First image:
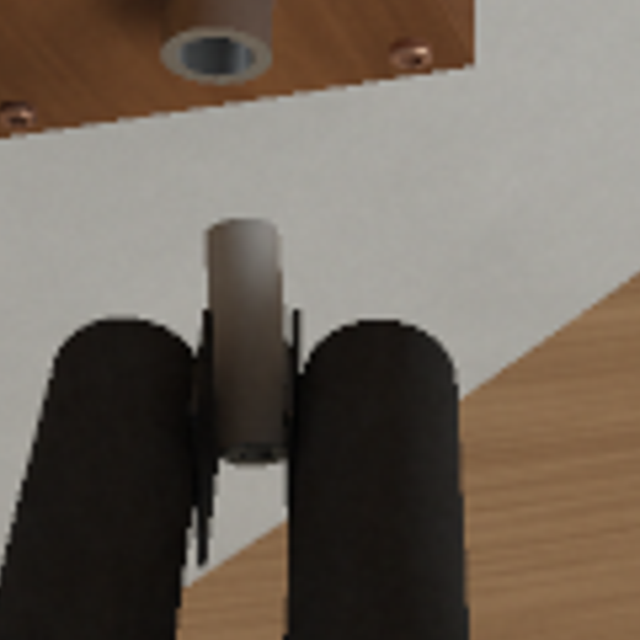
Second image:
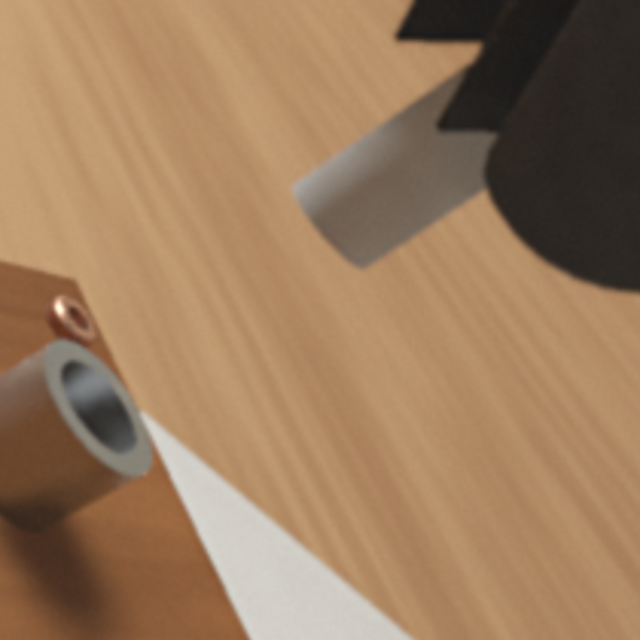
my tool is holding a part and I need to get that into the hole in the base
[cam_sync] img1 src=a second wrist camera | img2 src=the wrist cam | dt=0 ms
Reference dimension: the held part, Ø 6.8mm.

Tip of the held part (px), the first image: (241, 233)
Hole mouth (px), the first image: (216, 56)
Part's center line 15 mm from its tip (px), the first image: (252, 385)
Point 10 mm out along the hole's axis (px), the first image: (211, 148)
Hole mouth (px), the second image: (99, 407)
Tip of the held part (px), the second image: (329, 226)
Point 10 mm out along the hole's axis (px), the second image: (223, 332)
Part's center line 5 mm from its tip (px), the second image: (399, 179)
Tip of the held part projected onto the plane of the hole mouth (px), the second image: (91, 372)
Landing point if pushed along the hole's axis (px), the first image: (248, 58)
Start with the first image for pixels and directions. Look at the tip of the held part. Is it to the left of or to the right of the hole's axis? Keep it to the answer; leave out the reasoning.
Right
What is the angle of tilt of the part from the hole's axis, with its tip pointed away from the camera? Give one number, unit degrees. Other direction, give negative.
-2
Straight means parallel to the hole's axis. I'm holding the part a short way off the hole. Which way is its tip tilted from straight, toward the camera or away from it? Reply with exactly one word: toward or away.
toward
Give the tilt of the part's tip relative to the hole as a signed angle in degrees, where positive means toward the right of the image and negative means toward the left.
-6°
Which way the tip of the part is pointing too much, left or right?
It points too much to the left.
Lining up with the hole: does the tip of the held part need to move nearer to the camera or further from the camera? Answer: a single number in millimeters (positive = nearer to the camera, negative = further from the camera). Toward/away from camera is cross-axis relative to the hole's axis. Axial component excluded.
0.0
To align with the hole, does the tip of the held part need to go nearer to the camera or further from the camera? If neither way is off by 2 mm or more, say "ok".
ok
